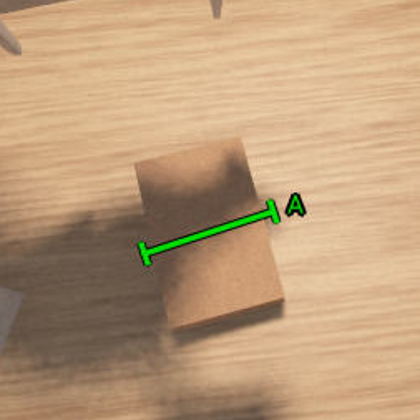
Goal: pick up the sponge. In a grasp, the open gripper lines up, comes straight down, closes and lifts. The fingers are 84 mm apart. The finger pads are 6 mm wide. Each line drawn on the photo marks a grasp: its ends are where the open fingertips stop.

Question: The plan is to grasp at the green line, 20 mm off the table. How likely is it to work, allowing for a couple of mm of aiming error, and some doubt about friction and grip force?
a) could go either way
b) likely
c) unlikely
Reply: b
